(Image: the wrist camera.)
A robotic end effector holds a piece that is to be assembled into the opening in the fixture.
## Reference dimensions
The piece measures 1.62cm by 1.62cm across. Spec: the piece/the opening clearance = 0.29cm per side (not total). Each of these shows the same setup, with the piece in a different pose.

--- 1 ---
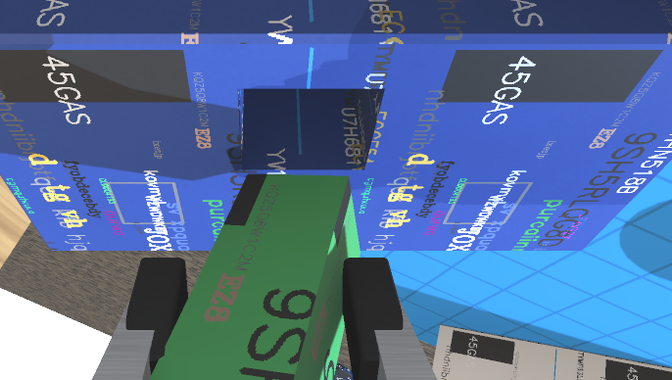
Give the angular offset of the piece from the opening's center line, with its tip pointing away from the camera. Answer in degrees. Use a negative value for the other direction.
18
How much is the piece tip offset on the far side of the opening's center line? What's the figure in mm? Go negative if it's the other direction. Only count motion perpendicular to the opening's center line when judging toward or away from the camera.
6.4
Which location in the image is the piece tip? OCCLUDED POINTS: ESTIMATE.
(306, 210)
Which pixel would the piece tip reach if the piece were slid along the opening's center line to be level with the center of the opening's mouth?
(303, 155)

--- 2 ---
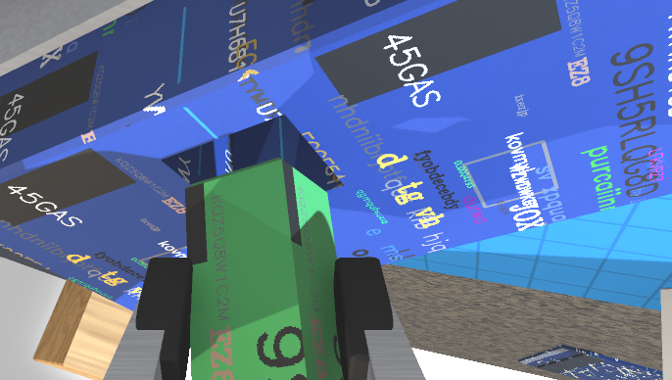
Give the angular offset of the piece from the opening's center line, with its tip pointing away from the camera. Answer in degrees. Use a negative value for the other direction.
-11
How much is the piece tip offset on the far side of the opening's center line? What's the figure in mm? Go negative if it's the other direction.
-3.3
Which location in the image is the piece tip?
(258, 185)
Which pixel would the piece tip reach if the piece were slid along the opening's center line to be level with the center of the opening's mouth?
(257, 161)

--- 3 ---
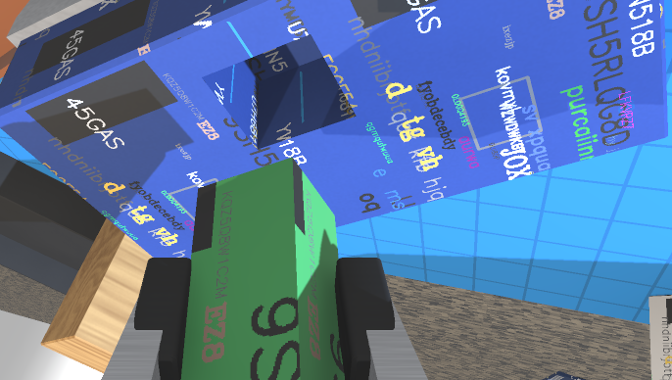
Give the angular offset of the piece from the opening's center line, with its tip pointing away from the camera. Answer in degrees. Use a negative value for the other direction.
0
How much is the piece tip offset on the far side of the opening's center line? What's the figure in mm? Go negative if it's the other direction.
-1.2
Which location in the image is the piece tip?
(268, 198)
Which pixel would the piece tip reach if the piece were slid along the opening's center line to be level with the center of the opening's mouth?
(269, 92)

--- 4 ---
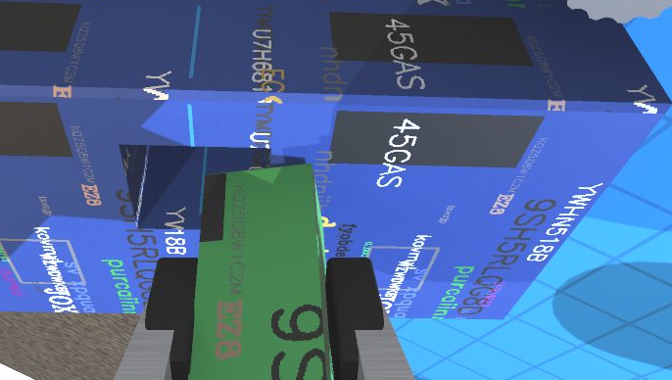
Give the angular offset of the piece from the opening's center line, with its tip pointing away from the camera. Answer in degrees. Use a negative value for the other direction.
0
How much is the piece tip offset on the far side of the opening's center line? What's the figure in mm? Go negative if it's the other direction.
0.4
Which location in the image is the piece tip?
(266, 196)
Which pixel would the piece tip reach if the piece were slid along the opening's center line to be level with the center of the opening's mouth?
(266, 195)
